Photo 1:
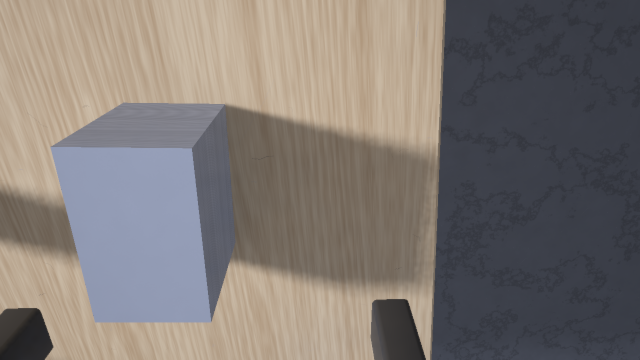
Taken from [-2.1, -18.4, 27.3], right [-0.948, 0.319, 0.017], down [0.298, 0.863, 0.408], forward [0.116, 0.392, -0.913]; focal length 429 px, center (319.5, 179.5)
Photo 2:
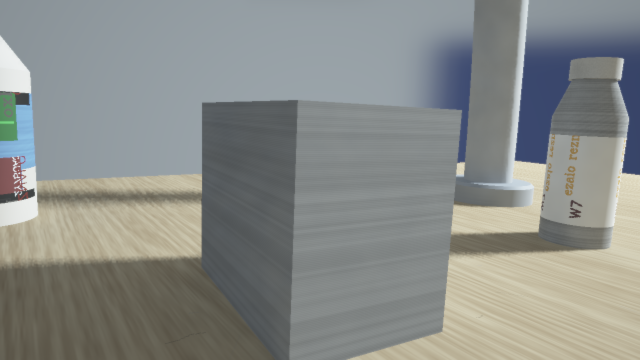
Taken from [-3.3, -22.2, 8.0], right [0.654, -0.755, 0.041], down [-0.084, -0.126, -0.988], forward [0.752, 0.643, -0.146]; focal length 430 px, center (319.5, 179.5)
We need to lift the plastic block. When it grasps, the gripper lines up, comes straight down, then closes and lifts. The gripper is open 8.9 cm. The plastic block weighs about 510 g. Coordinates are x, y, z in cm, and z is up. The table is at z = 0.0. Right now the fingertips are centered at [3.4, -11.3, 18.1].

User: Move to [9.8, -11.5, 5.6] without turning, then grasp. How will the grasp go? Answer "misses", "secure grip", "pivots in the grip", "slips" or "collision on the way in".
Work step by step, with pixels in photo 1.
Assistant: Open fingertips: [70, 192] and [230, 188]
Their height above the table: 5.6 cm
Way in: clear.
The fingers overlap it by 2.8 cm from their tips.
Width at the pads: 6.5 cm
Once gripped, the pads press on it head-on.
Weight: about 510 g
Center of mass: [164, 205], 1.7 cm horizontally from the middle of where it's gripped
The pads can hold that.
Answer: secure grip

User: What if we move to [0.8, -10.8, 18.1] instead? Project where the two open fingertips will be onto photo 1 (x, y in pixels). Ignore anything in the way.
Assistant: [141, 317] and [466, 308]
